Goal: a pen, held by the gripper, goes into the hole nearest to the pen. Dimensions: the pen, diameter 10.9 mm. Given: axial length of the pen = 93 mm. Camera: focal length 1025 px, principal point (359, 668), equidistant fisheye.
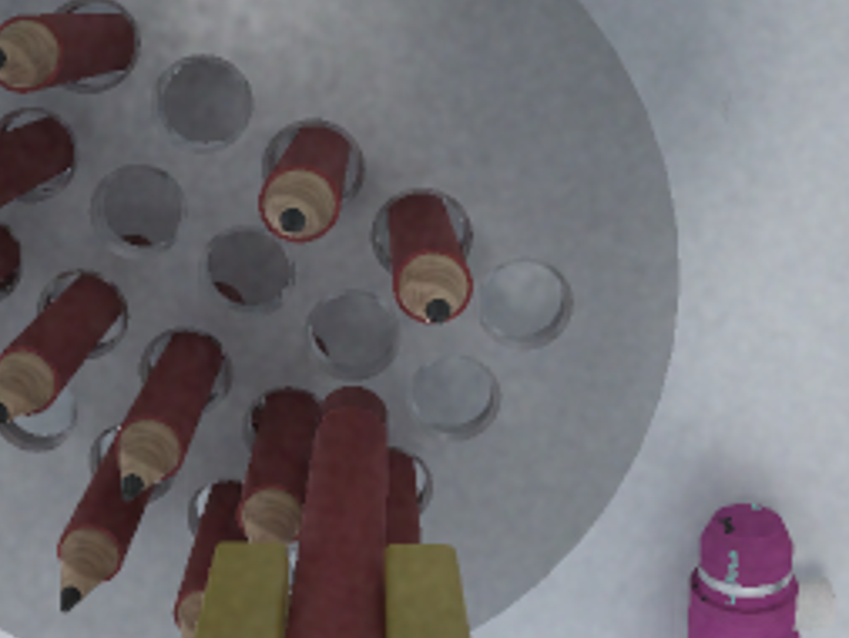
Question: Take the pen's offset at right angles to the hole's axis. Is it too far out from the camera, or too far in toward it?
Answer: Too far out from the camera, 6.8 mm.
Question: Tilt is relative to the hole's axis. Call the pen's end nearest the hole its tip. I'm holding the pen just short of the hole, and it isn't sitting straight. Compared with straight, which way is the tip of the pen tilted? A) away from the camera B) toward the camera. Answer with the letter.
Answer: B
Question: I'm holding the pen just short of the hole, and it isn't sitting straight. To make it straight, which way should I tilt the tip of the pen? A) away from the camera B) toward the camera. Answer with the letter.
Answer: A
